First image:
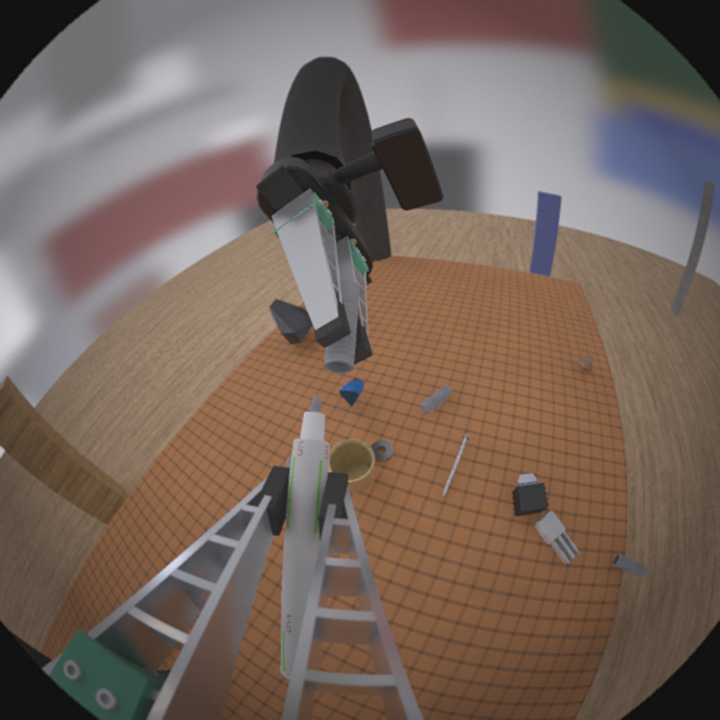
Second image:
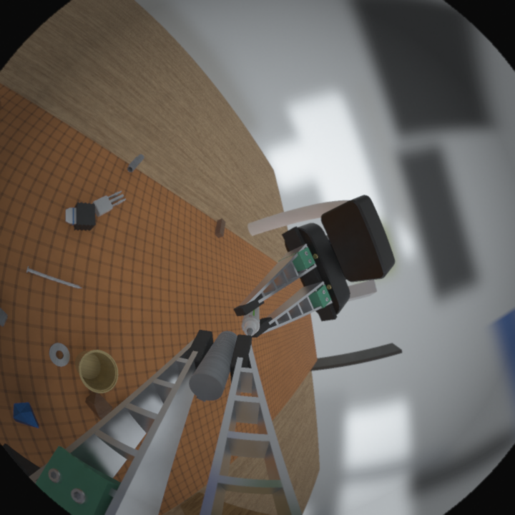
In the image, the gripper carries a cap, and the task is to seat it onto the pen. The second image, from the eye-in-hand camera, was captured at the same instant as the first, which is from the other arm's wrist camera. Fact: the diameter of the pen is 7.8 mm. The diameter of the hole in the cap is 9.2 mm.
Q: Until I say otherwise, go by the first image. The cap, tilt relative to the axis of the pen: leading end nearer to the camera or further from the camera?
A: nearer

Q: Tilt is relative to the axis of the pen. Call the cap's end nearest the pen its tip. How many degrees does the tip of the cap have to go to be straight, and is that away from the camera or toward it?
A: 3°, away from the camera

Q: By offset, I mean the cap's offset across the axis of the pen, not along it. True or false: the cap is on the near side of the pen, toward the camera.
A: False

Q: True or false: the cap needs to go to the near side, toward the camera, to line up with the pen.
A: True

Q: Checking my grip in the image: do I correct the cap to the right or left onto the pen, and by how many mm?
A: Left, 6.6 mm

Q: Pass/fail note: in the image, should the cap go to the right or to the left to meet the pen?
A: To the left
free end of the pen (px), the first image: (316, 397)
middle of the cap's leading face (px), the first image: (338, 367)
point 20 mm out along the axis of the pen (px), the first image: (323, 344)
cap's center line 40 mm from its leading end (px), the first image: (347, 289)
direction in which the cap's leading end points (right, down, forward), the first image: [-0.06, 0.88, -0.47]
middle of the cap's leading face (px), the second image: (228, 341)
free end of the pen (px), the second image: (249, 334)
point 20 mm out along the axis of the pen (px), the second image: (247, 347)
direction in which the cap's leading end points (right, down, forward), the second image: [0.05, 0.01, 1.00]
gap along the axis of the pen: 14.9 mm
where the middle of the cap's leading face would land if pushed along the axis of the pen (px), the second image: (232, 331)
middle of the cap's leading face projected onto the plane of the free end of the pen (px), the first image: (335, 405)

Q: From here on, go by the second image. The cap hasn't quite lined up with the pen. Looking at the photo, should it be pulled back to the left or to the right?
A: It should be pulled back to the right.

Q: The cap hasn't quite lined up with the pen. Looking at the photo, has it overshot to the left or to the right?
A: It has overshot to the left.

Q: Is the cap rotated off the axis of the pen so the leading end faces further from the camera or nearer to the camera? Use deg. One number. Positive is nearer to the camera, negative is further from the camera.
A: +2

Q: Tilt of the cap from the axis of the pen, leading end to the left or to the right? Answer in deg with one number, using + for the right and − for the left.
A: +2

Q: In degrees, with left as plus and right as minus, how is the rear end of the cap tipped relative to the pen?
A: +2°
